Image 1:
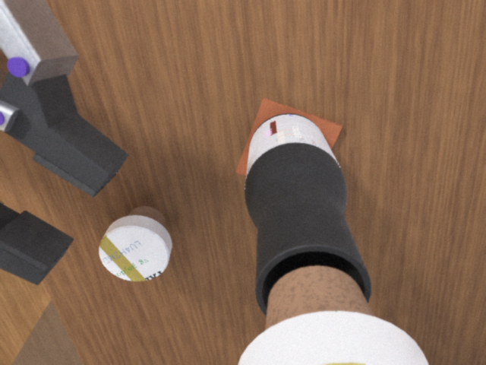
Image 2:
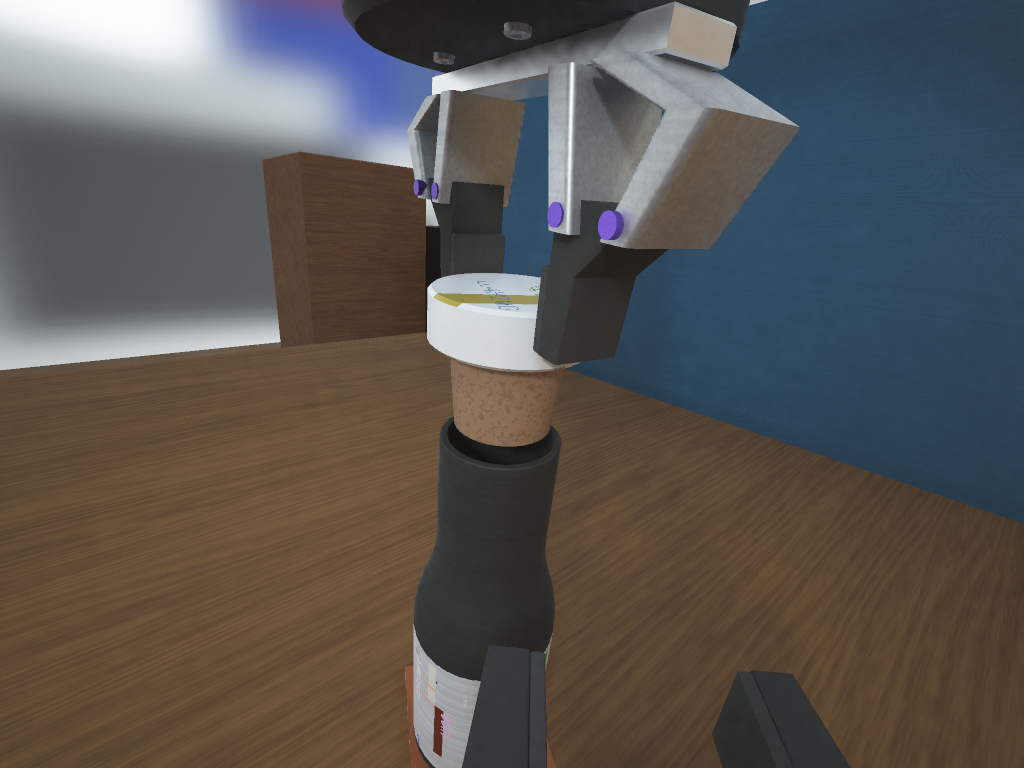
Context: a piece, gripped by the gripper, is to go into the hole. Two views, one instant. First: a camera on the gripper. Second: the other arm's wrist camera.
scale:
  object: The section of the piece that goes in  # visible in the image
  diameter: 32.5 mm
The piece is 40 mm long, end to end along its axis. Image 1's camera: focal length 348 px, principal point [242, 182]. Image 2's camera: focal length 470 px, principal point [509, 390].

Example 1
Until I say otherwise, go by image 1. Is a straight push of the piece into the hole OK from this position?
Yes. It's lined up and straight, so slide it straight in.

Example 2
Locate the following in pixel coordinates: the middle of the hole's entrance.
[312, 293]

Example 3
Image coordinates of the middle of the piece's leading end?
[314, 303]

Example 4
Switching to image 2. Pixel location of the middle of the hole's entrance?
[501, 434]

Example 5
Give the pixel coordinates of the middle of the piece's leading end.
[502, 421]

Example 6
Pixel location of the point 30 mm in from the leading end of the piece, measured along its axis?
[511, 325]

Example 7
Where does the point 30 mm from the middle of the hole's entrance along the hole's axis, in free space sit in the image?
[509, 341]

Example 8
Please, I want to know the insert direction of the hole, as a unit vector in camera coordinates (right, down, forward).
[-0.09, 0.90, 0.42]

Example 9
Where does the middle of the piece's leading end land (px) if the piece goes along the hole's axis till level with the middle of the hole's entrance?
[501, 434]

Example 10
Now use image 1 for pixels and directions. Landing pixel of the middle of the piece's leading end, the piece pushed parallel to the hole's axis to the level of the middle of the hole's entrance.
[312, 293]
